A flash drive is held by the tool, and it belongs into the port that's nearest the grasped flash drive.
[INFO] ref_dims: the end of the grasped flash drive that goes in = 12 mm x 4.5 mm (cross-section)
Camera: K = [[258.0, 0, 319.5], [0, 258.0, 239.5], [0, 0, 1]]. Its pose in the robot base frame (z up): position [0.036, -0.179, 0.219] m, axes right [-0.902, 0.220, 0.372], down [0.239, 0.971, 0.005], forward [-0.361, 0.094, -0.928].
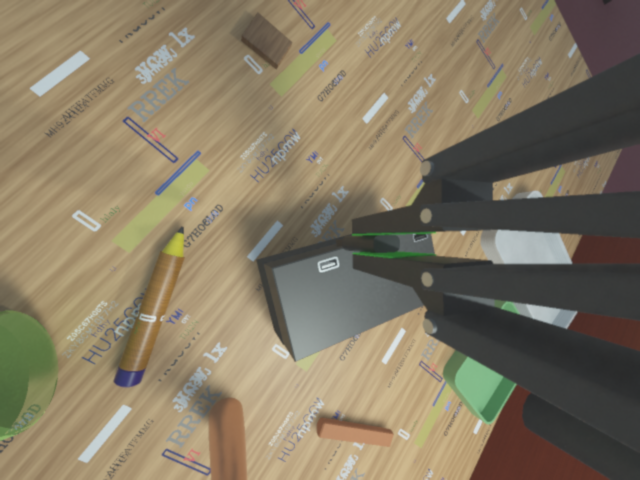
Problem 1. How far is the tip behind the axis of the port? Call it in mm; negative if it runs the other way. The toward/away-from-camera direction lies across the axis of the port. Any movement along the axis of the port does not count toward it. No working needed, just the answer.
5.6
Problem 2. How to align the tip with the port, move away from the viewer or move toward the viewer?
Toward
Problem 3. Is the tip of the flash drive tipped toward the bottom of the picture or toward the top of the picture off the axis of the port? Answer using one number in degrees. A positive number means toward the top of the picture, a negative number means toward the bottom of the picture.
0
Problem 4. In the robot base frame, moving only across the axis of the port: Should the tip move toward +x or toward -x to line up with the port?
+x
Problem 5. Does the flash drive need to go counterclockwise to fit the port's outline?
Yes
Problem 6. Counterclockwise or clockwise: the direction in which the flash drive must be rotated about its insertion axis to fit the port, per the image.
counterclockwise
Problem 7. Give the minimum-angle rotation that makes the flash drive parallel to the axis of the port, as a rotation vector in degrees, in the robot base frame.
[0, 0, 0]
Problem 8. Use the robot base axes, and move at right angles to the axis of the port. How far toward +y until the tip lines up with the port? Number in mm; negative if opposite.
12.2
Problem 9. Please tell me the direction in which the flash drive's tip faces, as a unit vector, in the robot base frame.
[0.00, 0.00, -1.00]
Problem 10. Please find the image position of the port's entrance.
[328, 264]
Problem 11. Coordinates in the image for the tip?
[344, 242]
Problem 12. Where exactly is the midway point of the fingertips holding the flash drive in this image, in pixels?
[371, 243]
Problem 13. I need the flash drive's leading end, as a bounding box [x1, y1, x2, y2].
[335, 238, 352, 246]
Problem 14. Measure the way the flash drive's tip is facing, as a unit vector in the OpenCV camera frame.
[-0.37, 0.00, 0.93]
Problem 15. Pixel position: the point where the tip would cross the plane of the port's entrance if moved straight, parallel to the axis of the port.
[339, 242]
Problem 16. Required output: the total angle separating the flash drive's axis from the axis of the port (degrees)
0°
